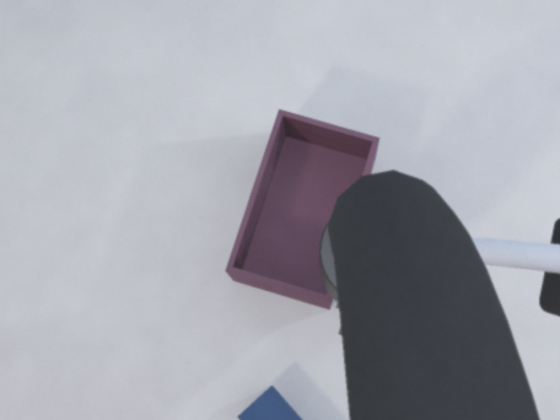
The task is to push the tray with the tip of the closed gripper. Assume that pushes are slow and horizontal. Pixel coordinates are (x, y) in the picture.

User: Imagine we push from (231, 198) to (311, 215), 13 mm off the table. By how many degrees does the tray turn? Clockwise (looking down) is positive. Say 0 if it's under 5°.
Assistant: 0
